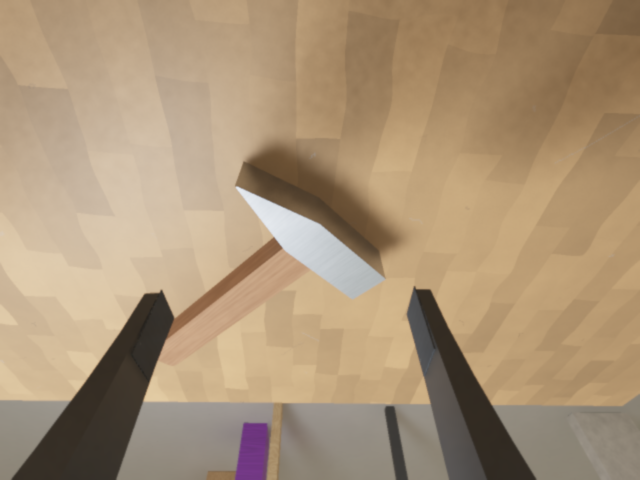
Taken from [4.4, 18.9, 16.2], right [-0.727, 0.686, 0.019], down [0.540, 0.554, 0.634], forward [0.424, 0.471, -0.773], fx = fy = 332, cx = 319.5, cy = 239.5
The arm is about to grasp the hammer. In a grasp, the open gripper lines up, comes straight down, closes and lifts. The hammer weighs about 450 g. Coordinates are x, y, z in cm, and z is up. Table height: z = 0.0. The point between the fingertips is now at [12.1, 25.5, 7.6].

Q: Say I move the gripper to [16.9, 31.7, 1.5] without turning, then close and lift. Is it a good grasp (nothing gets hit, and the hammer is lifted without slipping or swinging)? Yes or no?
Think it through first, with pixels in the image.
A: Open fingertips: [242, 308] and [380, 306]
Their height above the table: 1.5 cm
Way in: a finger hits the hammer at [242, 317].
Answer: No
